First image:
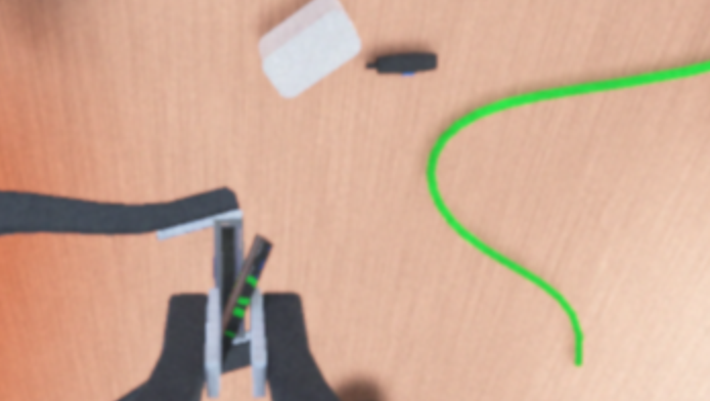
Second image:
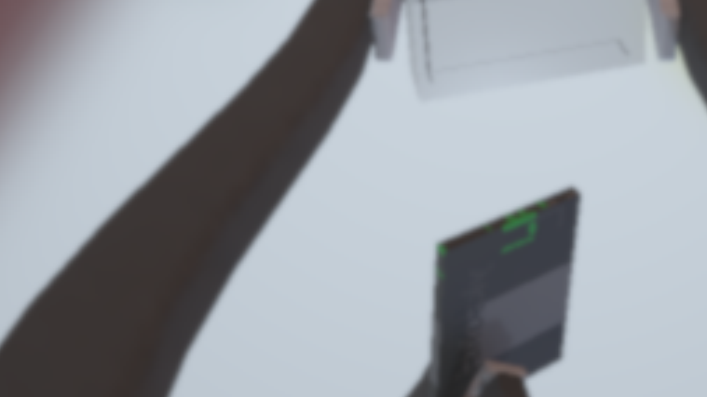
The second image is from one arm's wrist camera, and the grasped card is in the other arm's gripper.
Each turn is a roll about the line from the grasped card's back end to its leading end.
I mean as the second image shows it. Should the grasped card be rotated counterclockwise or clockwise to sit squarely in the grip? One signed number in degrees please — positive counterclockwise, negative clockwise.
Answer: -22.8
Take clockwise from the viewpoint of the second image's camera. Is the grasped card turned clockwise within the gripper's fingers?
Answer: No
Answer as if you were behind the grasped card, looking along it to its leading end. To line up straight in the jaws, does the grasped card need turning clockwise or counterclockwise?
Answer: Counterclockwise
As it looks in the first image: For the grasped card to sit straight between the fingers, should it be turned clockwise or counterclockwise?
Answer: Counterclockwise
